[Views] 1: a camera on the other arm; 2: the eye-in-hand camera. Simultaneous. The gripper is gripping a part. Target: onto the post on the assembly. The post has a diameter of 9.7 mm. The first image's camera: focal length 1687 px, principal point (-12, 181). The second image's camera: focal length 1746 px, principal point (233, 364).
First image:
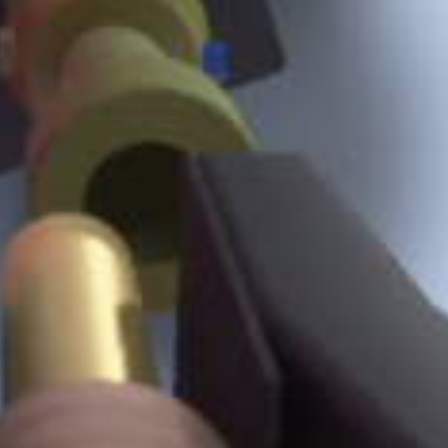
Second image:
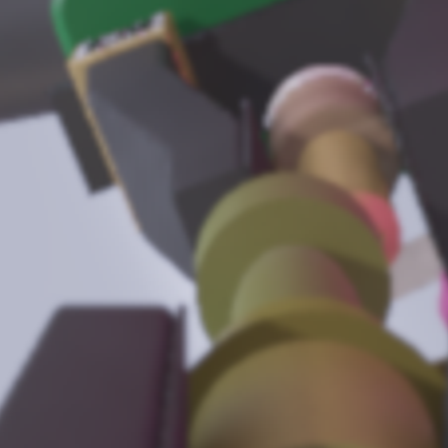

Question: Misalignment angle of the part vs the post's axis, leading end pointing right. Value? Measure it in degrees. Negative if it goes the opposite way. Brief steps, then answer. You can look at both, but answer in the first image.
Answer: Leading end at (147, 204)
50 mm back along its center line: (104, 45)
If it were straight, that would be at (104, 45)
The difference has a component of 0.0 px left
At about 9.64 px/mm, that's 0.0 / 9.64 = 0.0 mm
Its rear end leans asin(0.0 / 50) = 0° that way
=> 0

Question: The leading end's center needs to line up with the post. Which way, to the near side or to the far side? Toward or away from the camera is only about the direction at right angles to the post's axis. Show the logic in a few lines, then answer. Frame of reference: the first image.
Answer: The first image: leading end at (147, 204), post at (65, 267)
The second image: leading end at (290, 263), post at (356, 243)
Let g be the gap along the axis, d the offset away from the first image's camera, and s the offset to the right in the first image
s ≈ 6.9 mm
In the first image it looks 4.0 mm out along the axis: 0.37 g - 0.93 d + 0.07 s = 4.0
In the second image it looks 0.3 mm out along the axis: 0.27 g + 0.96 d - 0.1 s = 0.3
Solving: g = 7.1 mm, d = -1.0 mm
=> Far side
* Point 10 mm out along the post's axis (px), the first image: (59, 220)
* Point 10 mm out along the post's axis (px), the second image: (363, 270)
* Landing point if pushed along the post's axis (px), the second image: (288, 244)
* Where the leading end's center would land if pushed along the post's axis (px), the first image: (156, 237)

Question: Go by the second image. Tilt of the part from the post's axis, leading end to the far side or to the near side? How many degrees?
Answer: 0°
